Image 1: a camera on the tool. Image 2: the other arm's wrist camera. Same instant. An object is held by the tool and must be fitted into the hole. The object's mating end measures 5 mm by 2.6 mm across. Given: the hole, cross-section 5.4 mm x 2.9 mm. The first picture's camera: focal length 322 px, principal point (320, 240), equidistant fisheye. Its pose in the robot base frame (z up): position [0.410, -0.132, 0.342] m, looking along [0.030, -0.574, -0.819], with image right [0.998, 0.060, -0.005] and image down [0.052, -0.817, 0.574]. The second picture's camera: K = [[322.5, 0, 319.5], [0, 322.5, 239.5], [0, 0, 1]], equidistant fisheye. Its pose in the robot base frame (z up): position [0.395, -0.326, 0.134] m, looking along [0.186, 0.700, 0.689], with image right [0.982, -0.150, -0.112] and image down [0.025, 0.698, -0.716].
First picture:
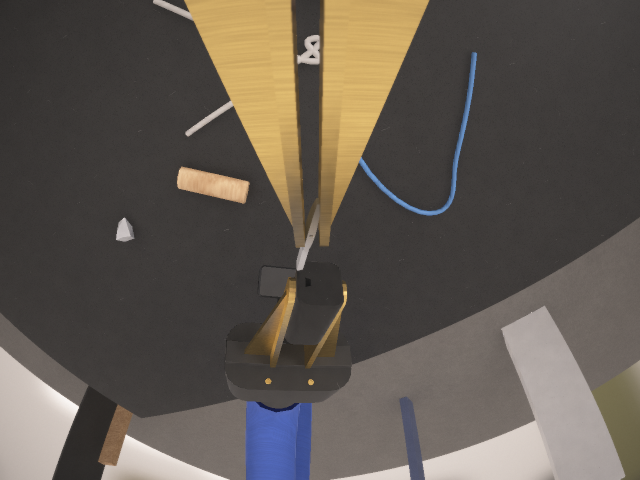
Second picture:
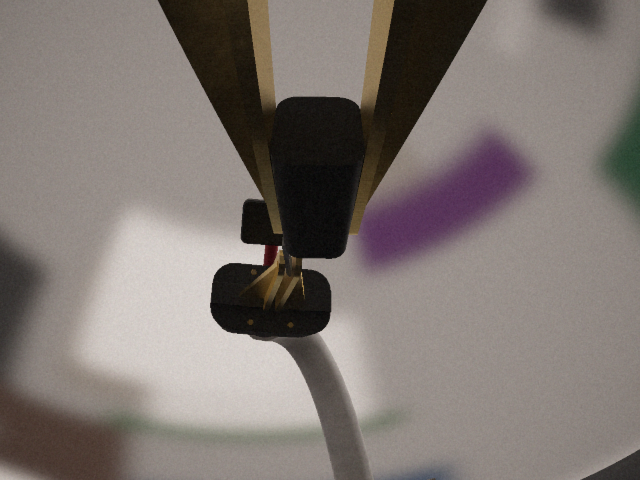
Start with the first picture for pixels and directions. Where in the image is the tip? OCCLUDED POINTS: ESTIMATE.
(299, 266)
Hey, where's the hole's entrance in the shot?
(308, 282)
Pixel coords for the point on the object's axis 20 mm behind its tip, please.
(308, 237)
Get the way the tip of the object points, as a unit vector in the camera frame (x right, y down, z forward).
[-0.21, 0.61, 0.76]
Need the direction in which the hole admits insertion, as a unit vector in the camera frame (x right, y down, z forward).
[-0.21, 0.61, 0.76]
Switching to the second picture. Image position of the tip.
(285, 241)
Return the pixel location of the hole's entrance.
(299, 228)
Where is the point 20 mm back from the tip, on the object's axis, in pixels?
(287, 259)
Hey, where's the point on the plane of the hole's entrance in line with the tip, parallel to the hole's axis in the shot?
(281, 217)
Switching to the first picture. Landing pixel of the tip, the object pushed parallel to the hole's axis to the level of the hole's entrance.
(292, 290)
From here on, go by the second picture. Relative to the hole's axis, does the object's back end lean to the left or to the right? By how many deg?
0°
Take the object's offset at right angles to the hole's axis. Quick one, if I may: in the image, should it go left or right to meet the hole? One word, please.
right
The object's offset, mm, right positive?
-6.9 mm
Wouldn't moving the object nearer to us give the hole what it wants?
Yes
